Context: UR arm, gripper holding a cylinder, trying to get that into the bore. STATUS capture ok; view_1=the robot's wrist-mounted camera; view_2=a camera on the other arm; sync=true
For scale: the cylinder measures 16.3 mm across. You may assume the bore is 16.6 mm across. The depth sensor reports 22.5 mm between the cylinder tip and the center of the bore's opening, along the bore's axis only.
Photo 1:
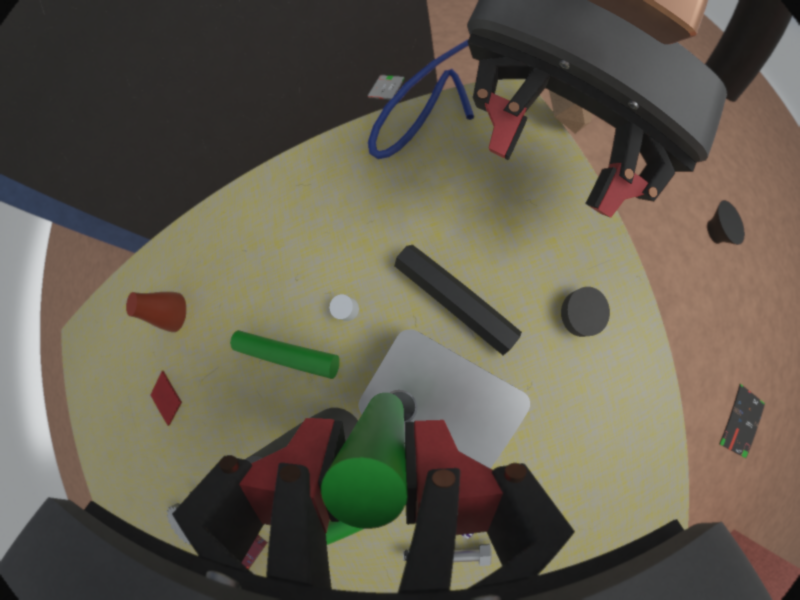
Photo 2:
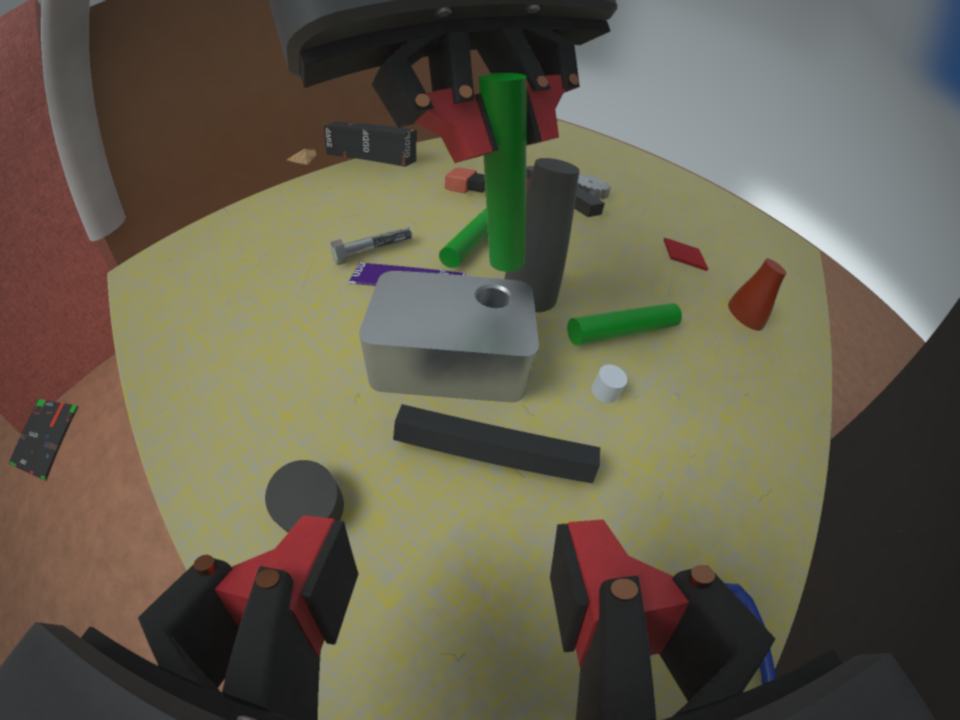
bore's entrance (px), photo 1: (399, 407)
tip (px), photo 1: (385, 409)
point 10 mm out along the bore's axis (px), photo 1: (395, 411)
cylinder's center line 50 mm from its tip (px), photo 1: (376, 443)
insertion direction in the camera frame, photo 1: [0.17, 0.16, 0.97]
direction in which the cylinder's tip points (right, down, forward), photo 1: [0.00, 0.16, 0.99]
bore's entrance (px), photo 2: (493, 295)
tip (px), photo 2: (507, 260)
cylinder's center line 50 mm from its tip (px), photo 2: (505, 160)
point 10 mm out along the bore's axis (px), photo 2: (496, 279)
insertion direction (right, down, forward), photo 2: [-0.09, 0.64, 0.76]
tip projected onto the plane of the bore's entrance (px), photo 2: (501, 298)
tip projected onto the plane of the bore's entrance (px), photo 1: (394, 401)

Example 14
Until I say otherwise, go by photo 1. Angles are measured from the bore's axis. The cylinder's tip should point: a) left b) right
b

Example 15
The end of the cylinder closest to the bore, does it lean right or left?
It leans left.

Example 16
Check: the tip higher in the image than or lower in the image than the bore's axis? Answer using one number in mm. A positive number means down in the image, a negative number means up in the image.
-3.1

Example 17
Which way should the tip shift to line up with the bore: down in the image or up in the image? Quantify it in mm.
down, 3.1 mm

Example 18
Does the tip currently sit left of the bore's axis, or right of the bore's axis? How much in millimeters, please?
left, 2.4 mm

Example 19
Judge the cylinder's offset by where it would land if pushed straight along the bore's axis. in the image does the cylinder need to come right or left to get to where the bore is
right

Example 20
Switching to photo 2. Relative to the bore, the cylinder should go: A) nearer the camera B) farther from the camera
B

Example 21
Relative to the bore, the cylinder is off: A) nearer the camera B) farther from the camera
A
